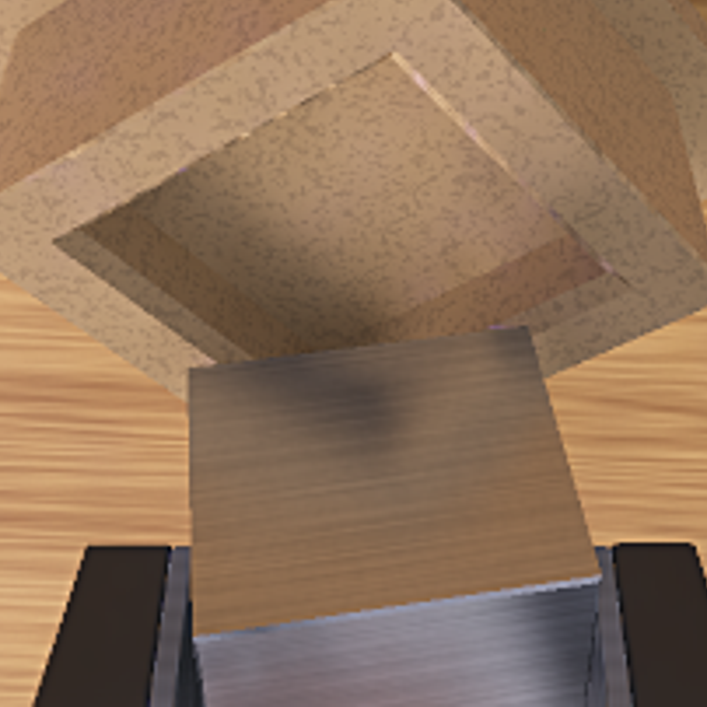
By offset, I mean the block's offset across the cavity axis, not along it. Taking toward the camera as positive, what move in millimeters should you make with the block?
14 mm

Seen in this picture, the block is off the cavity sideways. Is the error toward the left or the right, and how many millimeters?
Toward the right, 1 mm

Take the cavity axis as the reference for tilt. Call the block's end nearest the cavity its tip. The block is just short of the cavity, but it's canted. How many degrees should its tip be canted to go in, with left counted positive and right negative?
-7.2°

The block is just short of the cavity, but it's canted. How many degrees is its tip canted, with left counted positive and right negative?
+7.2°

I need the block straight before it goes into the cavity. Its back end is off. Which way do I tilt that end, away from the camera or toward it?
Away from the camera.

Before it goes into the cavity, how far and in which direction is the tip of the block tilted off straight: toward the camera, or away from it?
5.5° away from the camera

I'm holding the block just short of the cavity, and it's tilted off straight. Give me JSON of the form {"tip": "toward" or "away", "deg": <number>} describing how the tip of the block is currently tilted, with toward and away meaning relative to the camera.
{"tip": "away", "deg": 5.5}
